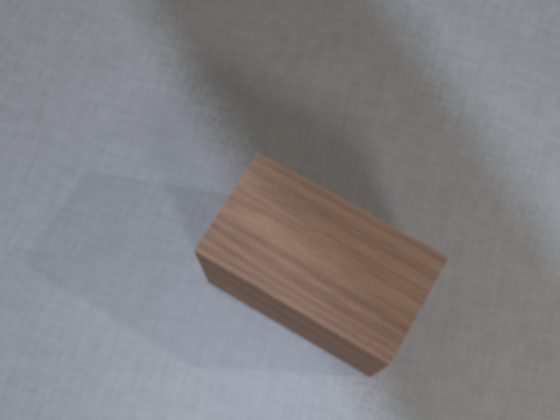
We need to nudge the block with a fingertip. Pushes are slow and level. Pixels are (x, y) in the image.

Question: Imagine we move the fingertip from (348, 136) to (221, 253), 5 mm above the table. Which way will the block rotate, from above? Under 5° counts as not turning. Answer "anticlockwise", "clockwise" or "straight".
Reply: anticlockwise
